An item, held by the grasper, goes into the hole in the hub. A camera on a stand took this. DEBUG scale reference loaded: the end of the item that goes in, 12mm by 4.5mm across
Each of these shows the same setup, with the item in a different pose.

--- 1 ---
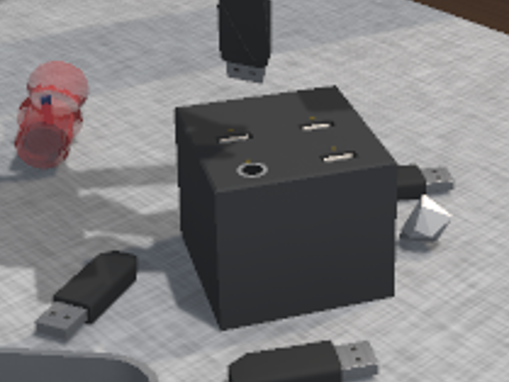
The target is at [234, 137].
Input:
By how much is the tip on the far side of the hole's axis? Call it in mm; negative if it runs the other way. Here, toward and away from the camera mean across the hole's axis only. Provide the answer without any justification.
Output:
1
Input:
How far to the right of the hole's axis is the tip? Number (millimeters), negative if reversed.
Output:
5
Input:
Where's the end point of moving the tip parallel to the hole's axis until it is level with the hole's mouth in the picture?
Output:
[248, 135]
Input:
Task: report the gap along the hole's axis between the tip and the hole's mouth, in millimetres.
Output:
22

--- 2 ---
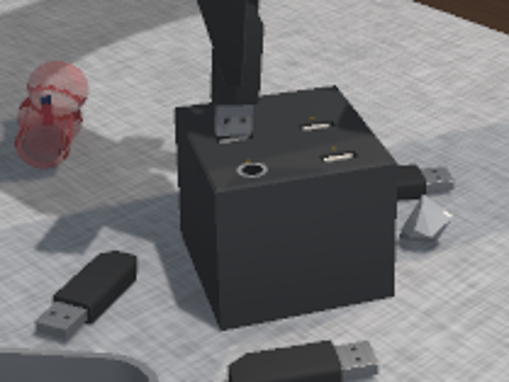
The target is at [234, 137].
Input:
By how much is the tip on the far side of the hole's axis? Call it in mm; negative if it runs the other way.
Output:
2
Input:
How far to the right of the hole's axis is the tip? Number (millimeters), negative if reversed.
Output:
0
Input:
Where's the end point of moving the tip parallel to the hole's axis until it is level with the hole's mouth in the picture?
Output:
[232, 135]
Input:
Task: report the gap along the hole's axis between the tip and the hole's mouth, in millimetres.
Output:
1

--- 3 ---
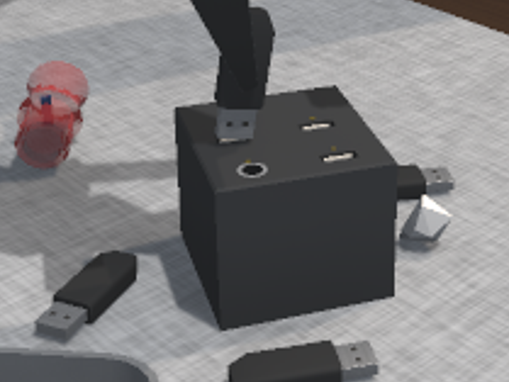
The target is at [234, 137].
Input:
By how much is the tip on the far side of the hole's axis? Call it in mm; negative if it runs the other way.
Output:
-4
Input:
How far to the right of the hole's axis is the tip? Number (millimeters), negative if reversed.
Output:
0
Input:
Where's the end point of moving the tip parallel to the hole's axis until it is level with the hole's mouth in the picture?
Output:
[234, 142]
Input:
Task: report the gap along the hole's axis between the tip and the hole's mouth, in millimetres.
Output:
3

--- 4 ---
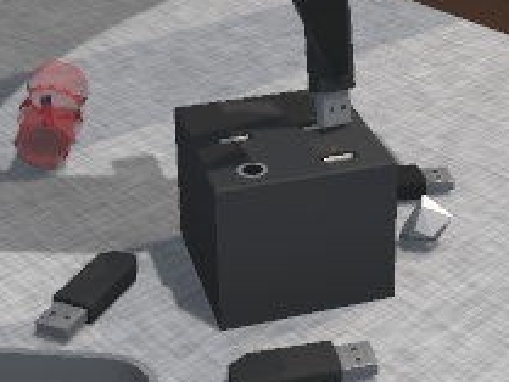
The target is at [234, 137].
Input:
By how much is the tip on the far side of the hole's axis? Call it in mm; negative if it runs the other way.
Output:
5
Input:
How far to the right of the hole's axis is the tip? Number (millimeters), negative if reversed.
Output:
34
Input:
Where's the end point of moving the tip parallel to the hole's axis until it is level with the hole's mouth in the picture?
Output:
[334, 129]
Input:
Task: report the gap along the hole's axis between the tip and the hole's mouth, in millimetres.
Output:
2

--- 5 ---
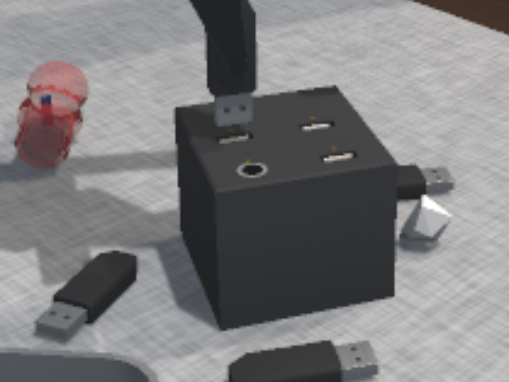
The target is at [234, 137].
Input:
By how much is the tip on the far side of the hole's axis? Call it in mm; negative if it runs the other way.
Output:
0
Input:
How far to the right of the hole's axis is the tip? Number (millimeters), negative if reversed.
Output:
0
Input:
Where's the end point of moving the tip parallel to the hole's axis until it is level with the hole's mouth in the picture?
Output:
[234, 137]
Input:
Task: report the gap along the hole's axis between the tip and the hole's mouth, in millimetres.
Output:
6

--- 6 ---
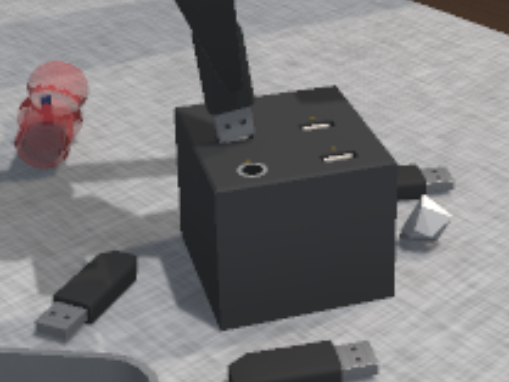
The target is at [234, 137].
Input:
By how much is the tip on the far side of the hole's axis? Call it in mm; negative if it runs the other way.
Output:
-3
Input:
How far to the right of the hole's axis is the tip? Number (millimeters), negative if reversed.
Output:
1
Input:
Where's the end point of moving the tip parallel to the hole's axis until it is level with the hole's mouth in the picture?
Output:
[236, 141]
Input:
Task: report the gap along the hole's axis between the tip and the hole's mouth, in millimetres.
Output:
2

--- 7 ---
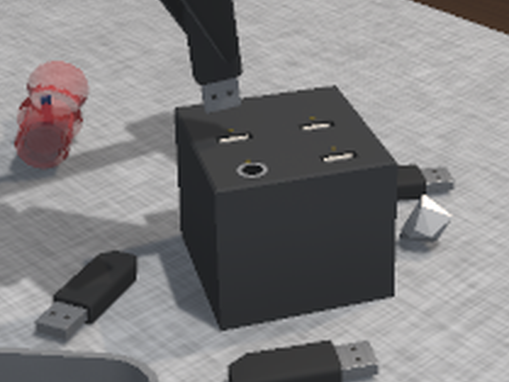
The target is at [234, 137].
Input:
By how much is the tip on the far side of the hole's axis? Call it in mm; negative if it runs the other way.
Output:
-1
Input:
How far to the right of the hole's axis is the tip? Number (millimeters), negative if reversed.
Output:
-3
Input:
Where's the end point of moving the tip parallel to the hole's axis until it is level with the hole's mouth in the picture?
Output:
[224, 139]
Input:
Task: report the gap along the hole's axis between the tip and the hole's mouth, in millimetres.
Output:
12

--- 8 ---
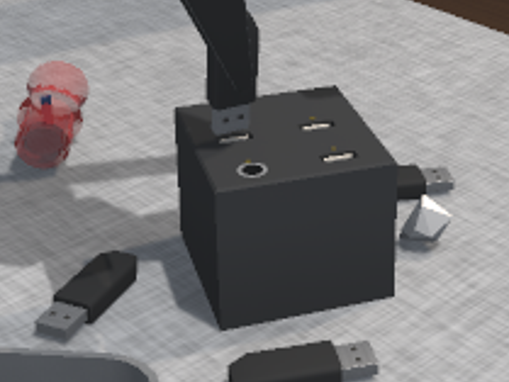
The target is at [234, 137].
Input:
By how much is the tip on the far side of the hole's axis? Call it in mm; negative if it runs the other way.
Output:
-1
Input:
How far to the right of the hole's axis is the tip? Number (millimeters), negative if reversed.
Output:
-1
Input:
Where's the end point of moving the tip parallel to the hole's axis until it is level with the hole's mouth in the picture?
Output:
[230, 139]
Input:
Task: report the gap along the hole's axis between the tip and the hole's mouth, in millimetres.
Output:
4
